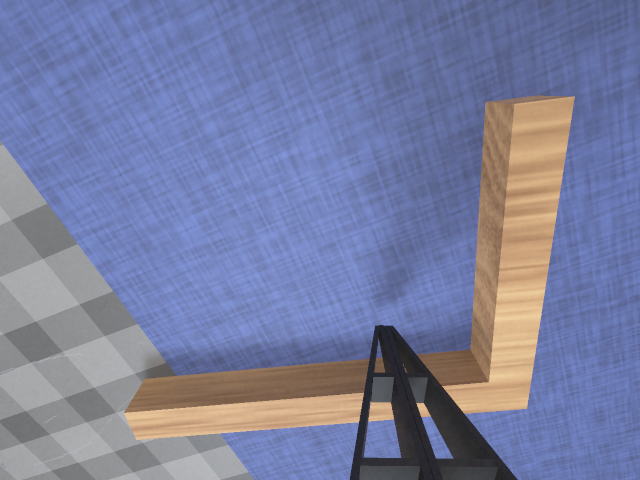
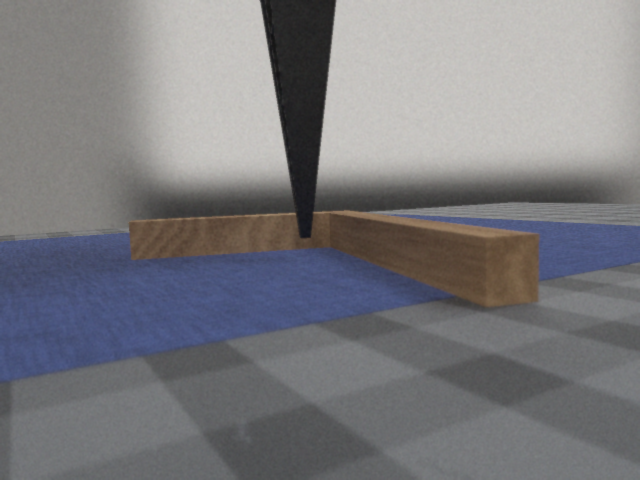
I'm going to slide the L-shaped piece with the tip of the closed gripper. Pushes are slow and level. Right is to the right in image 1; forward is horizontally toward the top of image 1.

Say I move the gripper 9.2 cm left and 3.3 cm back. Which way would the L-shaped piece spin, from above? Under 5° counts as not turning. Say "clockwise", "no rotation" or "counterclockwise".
no rotation

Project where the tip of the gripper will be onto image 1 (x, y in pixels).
(147, 396)
